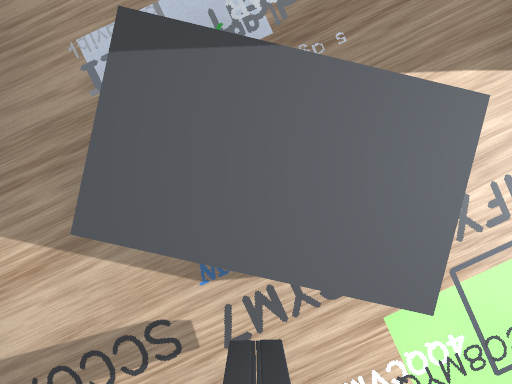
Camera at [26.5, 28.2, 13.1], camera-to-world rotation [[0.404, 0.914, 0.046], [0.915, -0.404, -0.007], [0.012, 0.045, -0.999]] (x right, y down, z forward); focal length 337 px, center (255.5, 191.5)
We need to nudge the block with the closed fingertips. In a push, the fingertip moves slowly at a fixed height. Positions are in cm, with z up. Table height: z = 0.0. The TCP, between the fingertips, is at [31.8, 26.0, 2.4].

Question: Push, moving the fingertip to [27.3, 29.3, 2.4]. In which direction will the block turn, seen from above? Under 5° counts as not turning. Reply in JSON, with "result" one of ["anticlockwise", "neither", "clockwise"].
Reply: {"result": "anticlockwise"}

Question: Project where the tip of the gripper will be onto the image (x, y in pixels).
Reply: [294, 184]
